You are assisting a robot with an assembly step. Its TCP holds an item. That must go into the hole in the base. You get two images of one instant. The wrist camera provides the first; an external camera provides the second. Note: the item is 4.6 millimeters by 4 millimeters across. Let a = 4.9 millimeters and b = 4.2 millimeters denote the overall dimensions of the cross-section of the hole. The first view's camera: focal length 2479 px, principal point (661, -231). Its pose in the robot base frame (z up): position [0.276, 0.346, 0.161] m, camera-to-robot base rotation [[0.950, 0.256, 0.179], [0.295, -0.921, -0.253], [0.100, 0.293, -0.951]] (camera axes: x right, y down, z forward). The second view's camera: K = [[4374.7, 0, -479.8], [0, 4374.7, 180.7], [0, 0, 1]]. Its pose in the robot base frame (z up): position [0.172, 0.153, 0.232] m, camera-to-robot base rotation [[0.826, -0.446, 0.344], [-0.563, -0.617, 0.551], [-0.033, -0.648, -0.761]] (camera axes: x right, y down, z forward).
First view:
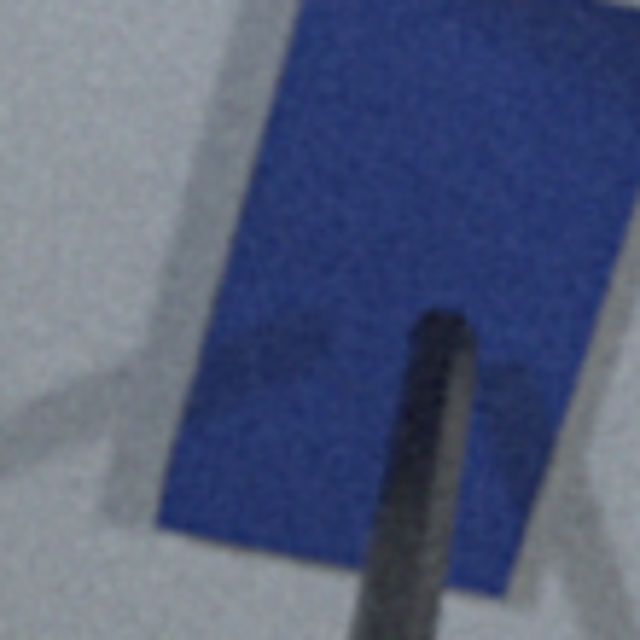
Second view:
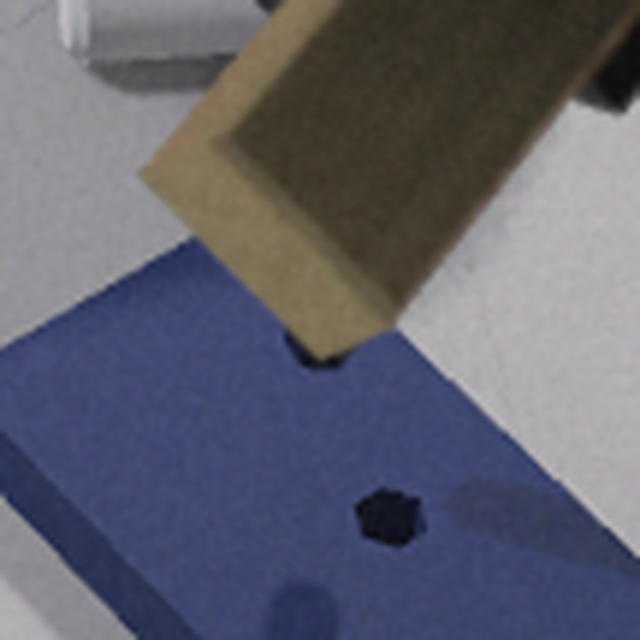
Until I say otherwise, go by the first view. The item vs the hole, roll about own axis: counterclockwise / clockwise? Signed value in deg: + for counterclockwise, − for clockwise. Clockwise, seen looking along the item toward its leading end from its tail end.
17

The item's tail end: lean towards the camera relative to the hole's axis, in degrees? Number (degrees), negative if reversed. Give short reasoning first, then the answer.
If it were straight, the item would be seen about 30° from end-on
It's seen about 25° from end-on
Its tail end leans 30 - 25 = 5° closer to the camera, so its leading end points farther from the camera
So: 5

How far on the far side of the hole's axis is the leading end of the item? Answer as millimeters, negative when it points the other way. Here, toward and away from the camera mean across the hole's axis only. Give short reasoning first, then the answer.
The first view: leading end at (445, 339), hole at (439, 337)
The second view: leading end at (322, 346), hole at (390, 517)
Let g be the gap along the axis, d the offset away from the first view's camera, and s the offset to the right in the first view
s ≈ 0.4 mm
In the first view it looks 0.2 mm out along the axis: 0.5 g + 0.87 d = 0.2
In the second view it looks 9.5 mm out along the axis: 0.6 g - 0.3 d + 0.74 s = 9.5
Solving: g = 12.0 mm, d = -6.7 mm
So: -6.7
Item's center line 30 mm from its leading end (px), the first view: (401, 586)
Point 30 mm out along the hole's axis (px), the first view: (447, 599)
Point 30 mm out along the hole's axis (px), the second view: (452, 211)
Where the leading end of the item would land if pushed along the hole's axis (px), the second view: (302, 462)
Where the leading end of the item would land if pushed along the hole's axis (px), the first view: (442, 250)

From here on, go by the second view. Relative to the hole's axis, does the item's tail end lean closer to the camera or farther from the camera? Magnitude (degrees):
Hard to tell from this view: probably between 13° closer and 19° farther. A closer look or another angle would help.

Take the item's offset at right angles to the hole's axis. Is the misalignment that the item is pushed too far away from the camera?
Yes

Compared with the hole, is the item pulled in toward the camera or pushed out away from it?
Pushed out
